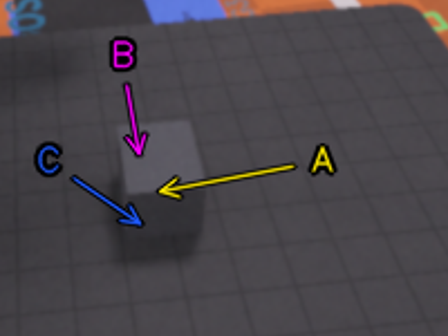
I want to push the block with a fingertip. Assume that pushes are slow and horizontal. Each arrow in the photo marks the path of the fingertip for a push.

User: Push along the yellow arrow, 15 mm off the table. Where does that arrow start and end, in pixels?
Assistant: From [293, 166] to [160, 191]

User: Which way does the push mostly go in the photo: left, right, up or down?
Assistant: left

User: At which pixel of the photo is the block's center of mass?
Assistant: [159, 178]

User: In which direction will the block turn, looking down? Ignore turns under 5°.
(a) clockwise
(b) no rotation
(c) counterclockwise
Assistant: a
